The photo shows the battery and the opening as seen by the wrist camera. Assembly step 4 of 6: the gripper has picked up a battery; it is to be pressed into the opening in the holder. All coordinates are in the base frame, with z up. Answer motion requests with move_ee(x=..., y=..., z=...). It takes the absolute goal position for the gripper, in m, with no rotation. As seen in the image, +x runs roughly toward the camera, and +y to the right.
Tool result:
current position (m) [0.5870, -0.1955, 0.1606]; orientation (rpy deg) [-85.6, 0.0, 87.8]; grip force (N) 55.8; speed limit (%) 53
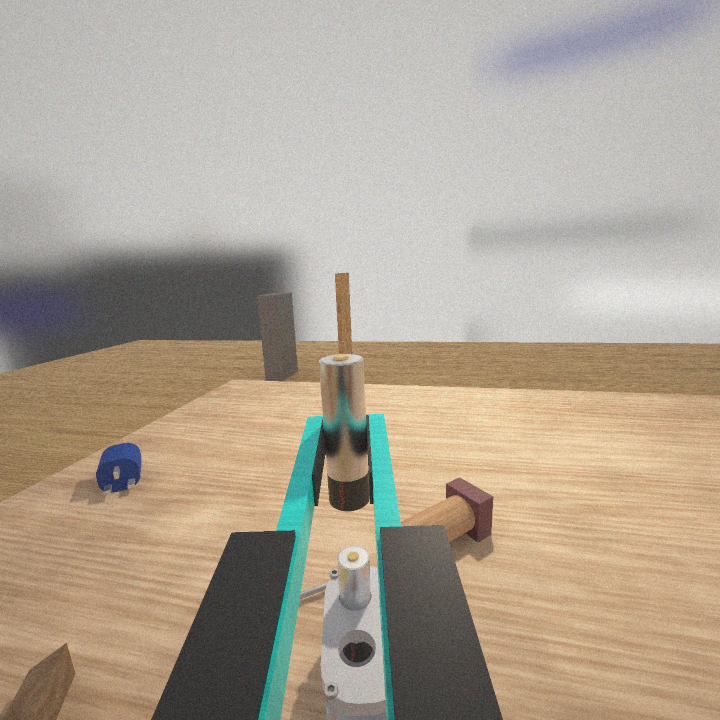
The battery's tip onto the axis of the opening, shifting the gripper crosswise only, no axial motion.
move_ee(x=0.5869, y=-0.1955, z=0.1606)
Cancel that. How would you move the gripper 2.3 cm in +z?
move_ee(x=0.5870, y=-0.1955, z=0.1836)
